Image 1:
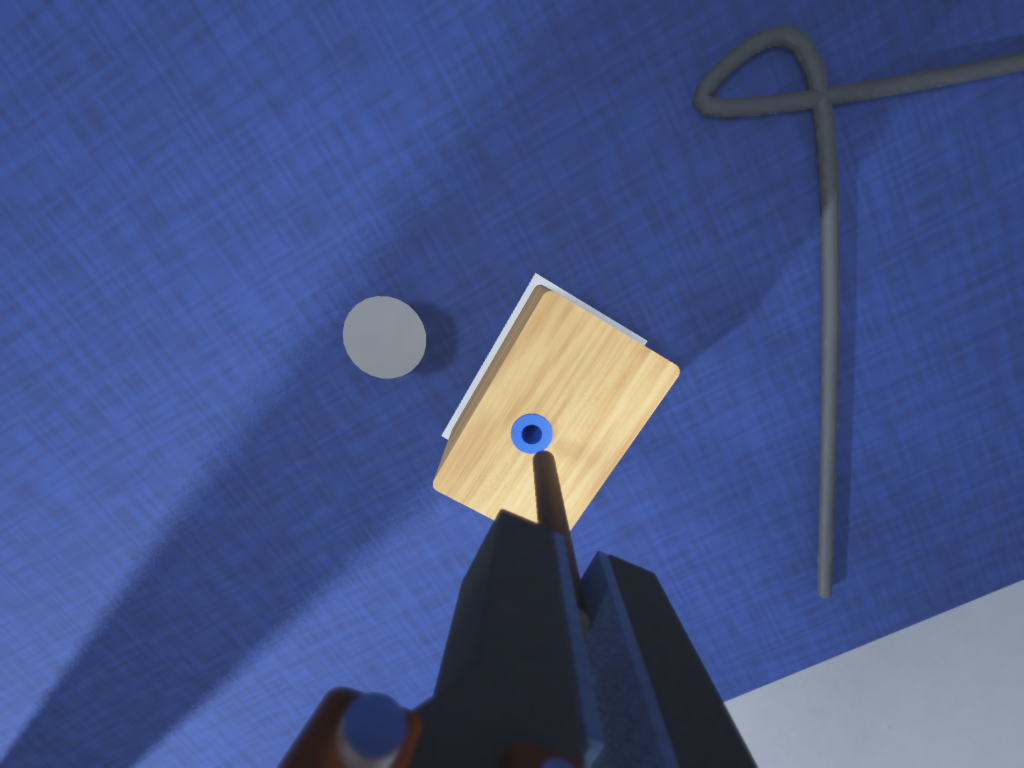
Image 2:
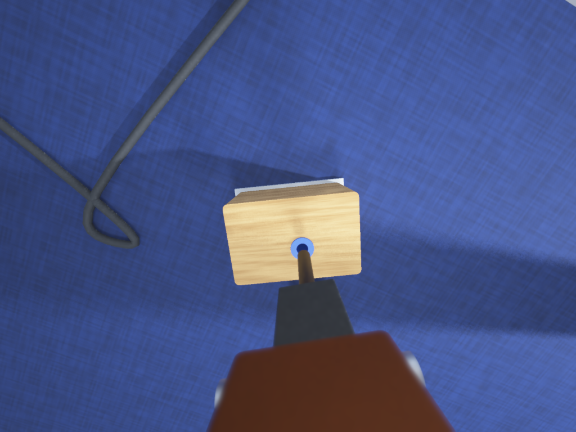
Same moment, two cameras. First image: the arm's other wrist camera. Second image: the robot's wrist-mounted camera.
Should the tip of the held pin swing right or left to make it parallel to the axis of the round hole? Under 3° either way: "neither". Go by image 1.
neither

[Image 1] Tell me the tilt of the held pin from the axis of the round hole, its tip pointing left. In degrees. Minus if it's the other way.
-1

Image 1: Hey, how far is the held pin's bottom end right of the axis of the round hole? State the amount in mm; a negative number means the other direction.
2.4

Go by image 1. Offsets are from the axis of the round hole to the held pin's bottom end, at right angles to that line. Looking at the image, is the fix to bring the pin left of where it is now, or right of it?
The fix is to bring it left.

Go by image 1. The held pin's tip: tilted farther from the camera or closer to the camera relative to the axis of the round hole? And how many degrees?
Farther, 2°

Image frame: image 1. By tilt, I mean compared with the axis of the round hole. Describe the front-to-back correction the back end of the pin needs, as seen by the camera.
Leaning away from the camera

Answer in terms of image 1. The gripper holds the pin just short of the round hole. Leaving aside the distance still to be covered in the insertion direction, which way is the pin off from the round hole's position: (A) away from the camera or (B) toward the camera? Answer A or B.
A

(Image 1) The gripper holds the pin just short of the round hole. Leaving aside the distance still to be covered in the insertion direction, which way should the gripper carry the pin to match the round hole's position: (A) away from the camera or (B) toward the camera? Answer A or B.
B

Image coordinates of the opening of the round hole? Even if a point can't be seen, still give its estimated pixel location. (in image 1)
(531, 434)

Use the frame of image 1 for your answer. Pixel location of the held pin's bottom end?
(543, 460)

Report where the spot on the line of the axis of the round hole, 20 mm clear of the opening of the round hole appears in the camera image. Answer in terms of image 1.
(535, 460)

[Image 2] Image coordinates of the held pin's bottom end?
(303, 255)

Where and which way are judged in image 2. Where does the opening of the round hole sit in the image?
(302, 249)

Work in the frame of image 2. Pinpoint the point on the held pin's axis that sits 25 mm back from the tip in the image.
(306, 281)

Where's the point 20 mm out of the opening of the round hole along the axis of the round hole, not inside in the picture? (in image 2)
(304, 263)

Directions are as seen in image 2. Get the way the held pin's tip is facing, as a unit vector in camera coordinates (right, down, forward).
[0.01, -0.27, 0.96]

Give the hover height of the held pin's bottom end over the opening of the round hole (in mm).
17.0 mm

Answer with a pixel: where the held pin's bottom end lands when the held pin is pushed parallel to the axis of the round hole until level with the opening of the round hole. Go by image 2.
(301, 244)

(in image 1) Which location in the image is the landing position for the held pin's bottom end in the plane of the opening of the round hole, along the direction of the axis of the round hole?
(539, 438)

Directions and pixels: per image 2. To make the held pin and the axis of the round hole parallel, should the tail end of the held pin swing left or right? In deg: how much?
Right, 1°

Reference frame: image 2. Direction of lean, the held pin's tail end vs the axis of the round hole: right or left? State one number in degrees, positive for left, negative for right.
1
